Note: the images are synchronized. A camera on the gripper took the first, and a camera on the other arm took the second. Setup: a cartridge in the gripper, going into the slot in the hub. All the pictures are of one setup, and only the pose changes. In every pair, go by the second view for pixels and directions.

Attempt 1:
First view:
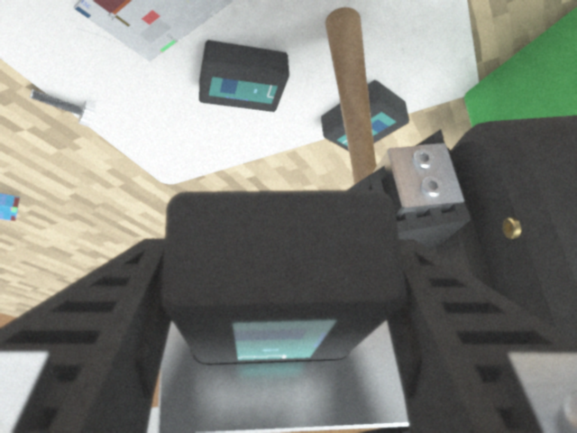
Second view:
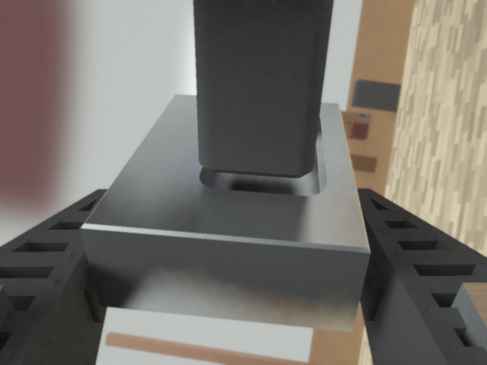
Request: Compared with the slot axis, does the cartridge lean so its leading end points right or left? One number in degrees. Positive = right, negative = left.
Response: 0

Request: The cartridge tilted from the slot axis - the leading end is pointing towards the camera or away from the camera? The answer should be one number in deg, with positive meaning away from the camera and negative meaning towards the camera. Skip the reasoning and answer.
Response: 0

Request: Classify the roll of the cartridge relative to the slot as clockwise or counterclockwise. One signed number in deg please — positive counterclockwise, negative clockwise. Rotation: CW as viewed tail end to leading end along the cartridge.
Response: 0

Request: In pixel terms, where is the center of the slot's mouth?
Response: [267, 142]

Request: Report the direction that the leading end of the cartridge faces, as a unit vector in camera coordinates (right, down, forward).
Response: [-0.02, 0.84, 0.54]

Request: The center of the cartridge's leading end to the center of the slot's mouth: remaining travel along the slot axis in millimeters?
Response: 2 mm

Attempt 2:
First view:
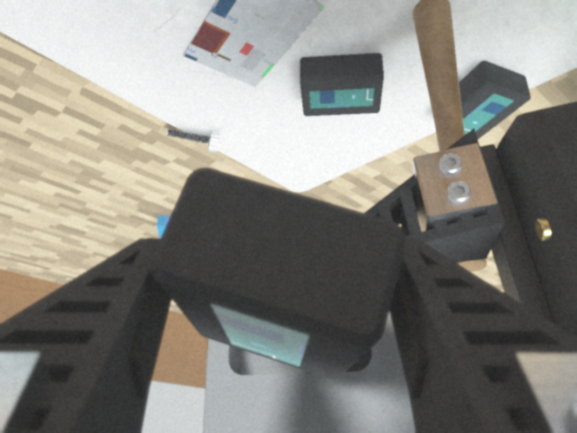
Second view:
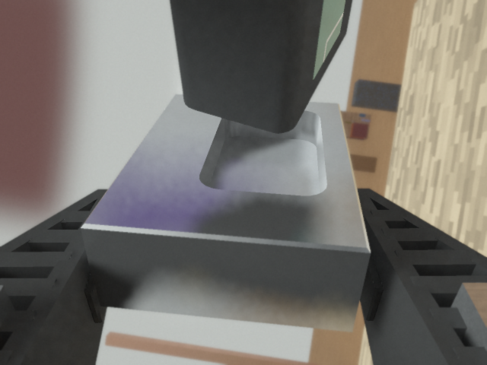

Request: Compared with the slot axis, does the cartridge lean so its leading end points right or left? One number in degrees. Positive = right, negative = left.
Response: 0

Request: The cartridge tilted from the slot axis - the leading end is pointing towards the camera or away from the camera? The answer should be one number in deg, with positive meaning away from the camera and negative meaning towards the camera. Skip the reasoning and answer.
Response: +18

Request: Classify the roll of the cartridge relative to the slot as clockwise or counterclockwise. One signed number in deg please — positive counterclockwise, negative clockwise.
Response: -18

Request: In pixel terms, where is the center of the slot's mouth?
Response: [267, 142]

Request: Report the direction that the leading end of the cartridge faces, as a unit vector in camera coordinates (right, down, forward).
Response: [0.01, 0.65, 0.76]

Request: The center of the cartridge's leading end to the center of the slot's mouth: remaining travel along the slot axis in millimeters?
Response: 14 mm
